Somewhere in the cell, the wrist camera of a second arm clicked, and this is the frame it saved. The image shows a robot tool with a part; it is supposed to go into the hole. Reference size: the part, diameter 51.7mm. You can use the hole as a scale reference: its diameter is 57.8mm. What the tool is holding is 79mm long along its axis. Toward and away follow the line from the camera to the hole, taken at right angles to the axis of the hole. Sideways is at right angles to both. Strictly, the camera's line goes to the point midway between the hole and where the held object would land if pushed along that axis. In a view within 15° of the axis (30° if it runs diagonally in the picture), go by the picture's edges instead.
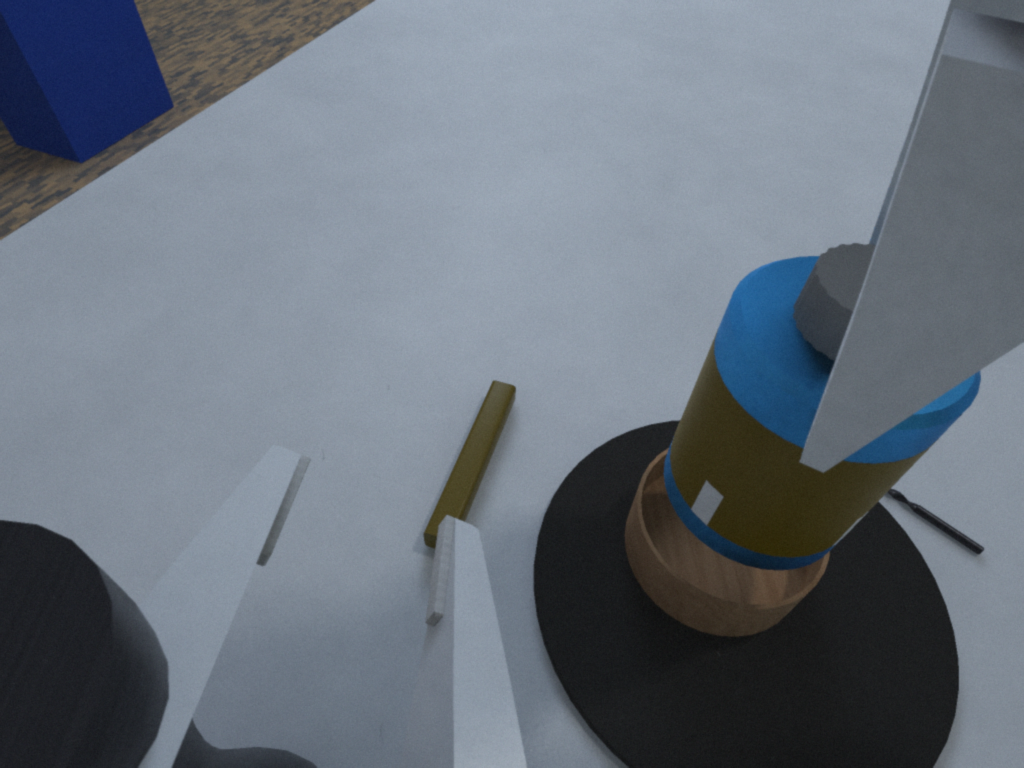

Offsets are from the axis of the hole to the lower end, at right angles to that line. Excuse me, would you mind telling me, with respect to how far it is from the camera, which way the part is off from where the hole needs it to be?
Too near the camera
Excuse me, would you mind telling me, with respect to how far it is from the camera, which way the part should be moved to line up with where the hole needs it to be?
Farther from the camera
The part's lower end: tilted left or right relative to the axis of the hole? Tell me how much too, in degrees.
0 deg
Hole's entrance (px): [731, 515]
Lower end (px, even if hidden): [750, 489]
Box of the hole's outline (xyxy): [641, 441, 825, 603]
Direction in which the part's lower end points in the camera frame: [-0.04, 0.65, 0.76]
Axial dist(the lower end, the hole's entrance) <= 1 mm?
No
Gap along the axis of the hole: 18.3 mm
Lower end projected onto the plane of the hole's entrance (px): [731, 519]
